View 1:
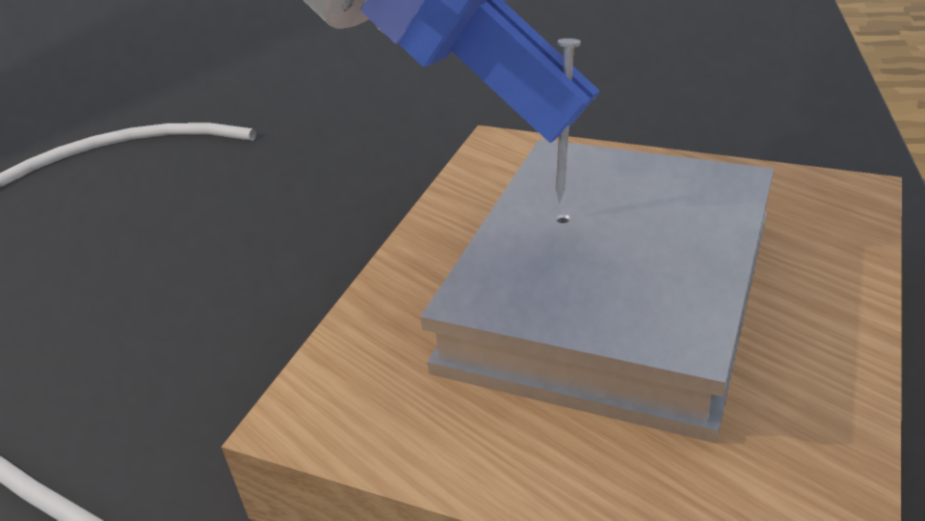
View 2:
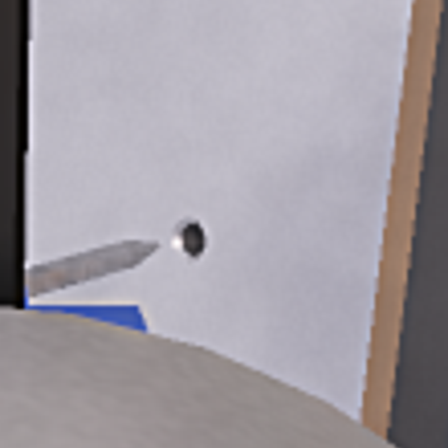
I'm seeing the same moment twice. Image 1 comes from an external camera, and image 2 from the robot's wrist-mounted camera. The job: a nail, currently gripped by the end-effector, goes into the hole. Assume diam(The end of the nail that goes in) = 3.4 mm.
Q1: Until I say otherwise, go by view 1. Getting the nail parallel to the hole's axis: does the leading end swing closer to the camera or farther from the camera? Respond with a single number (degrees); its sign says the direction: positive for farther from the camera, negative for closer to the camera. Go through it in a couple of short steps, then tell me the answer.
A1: If it were straight, the nail would be seen about 57° from end-on
It's seen about 66° from end-on
Its tail end leans 66 - 57 = 9° farther from the camera, so its leading end points closer to the camera
Final answer: 9
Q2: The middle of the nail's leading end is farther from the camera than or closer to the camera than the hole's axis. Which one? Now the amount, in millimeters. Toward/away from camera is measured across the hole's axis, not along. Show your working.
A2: View 1: leading end at (559, 202), hole at (563, 218)
View 2: leading end at (159, 245), hole at (188, 239)
Let g be the gap along the axis, d the offset away from view 1's camera, and s the offset to the right in view 1
s ≈ -1.2 mm
In view 1 it looks 5.7 mm out along the axis: 0.82 g + 0.57 d = 5.7
In view 2 it looks 0.5 mm across the axis (down is positive): 1.0 d + 0.06 s = 0.5
Solving: g = 6.6 mm, d = 0.6 mm
Final answer: 0.6 mm farther
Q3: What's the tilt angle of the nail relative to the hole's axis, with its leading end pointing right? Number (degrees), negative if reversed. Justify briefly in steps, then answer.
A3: Leading end at (559, 202)
50 mm back along its center line: (567, 61)
If it were straight, that would be at (557, 70)
The difference has a component of 11.0 px right
At about 3.15 px/mm, that's 11.0 / 3.15 = 3.5 mm
Its tail end leans asin(3.5 / 50) = 4° that way, so its leading end points left
Final answer: -4
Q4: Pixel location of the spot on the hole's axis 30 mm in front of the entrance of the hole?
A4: (562, 144)
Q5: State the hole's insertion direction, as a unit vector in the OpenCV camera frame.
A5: [0.08, 0.80, 0.59]
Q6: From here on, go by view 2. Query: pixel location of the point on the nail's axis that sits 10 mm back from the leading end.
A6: (98, 262)
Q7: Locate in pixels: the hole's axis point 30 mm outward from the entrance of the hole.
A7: (4, 249)
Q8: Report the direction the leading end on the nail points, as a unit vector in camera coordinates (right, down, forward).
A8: [0.81, -0.13, 0.57]
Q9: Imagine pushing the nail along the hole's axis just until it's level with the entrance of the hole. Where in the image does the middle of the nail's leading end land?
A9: (196, 243)
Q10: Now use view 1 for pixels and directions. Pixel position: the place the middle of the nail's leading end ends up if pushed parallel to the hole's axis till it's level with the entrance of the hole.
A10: (559, 218)
